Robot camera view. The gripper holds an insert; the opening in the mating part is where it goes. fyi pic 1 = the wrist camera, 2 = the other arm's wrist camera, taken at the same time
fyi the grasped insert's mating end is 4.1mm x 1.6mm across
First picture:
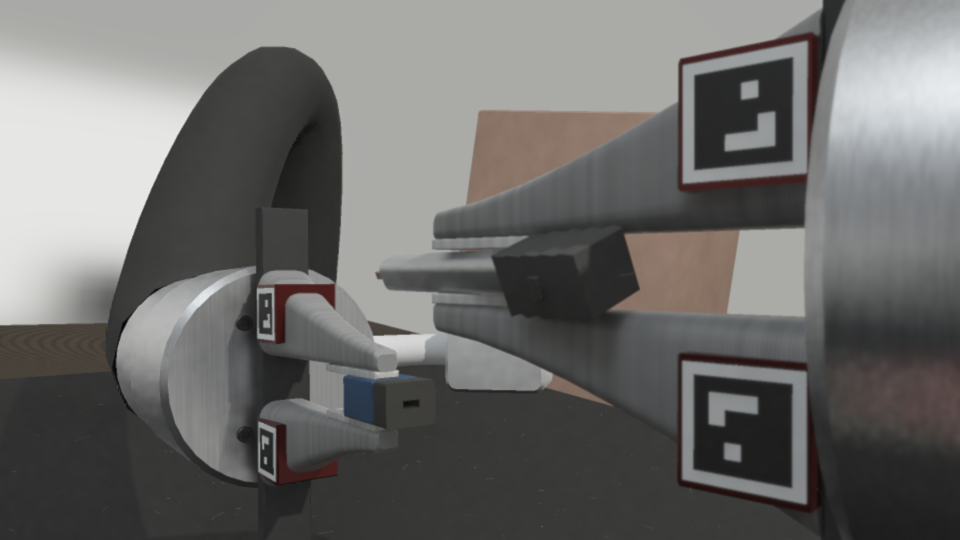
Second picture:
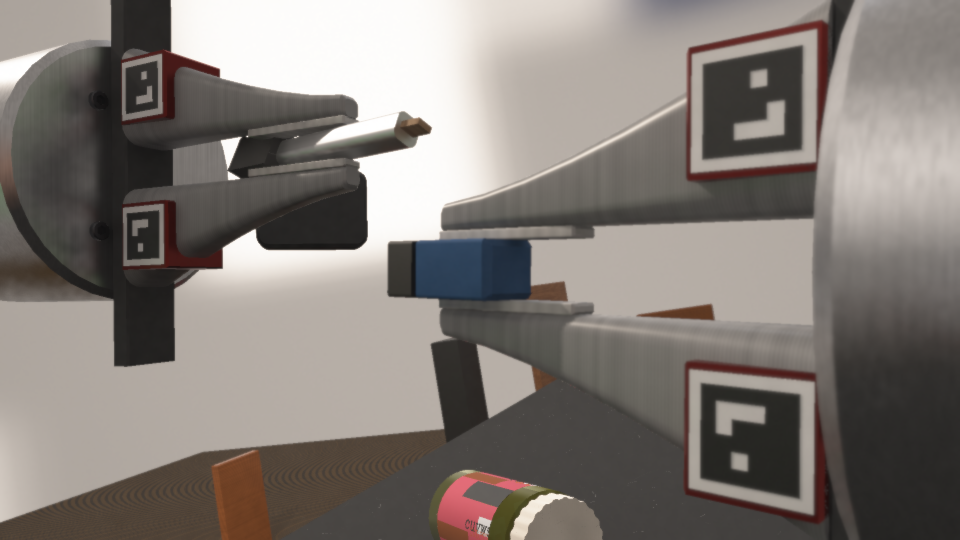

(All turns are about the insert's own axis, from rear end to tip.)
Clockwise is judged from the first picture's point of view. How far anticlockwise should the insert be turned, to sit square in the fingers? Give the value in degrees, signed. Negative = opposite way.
-23
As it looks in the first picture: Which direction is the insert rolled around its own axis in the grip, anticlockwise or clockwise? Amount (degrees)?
Anticlockwise, 23°
